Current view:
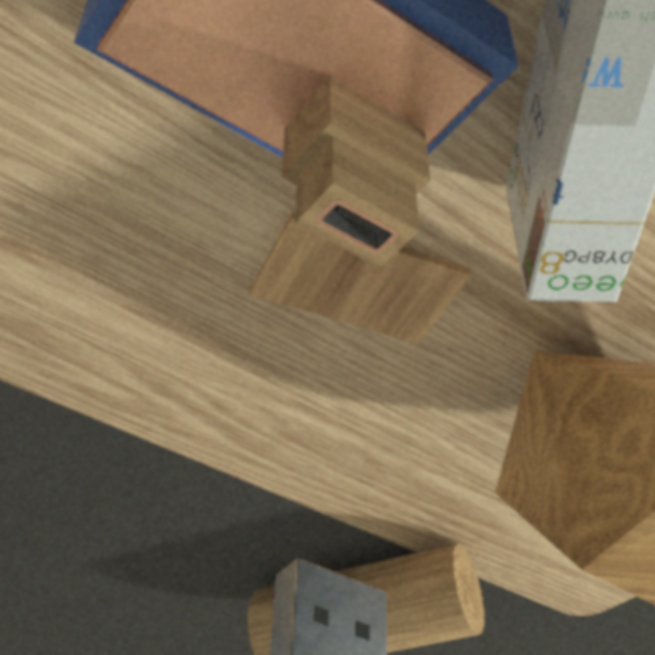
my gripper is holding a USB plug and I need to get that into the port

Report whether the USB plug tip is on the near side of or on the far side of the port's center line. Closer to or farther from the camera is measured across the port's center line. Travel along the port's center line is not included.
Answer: near side
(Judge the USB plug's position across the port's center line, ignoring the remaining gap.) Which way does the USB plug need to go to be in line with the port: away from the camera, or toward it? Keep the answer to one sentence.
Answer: It needs to go away from the camera.
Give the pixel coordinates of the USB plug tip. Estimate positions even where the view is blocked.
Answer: (331, 582)
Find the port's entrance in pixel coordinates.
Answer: (357, 227)
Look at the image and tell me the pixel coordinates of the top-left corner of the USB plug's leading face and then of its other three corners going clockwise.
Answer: (275, 573), (297, 556), (387, 591), (364, 607)
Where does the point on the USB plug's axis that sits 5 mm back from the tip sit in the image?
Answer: (330, 625)
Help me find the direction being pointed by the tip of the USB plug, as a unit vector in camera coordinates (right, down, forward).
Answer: [0.03, -0.69, 0.72]
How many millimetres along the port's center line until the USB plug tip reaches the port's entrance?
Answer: 76.2 mm
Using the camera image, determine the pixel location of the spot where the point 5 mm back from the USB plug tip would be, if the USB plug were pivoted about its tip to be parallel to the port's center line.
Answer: (331, 626)
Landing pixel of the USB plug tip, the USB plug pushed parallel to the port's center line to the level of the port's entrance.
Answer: (331, 148)
